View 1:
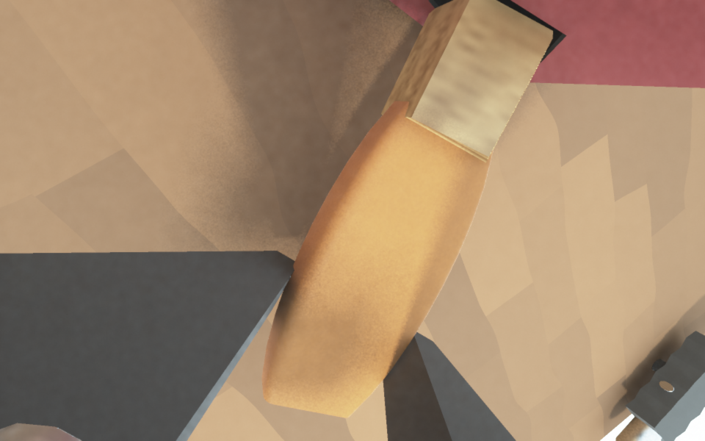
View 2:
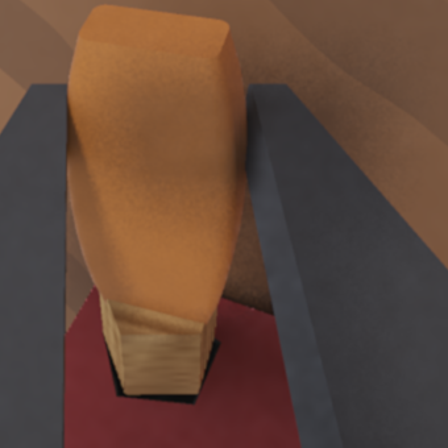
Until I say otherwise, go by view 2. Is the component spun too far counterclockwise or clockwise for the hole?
Counterclockwise
